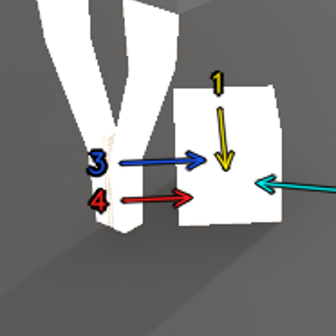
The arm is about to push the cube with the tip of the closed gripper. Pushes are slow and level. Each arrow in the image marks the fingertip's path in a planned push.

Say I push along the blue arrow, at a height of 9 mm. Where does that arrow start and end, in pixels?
From (121, 163) to (203, 160)

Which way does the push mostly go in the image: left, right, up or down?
right

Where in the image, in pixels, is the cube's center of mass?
(226, 154)

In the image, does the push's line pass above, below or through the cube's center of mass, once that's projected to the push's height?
Above it

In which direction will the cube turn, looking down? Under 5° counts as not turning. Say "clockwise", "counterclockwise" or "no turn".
clockwise
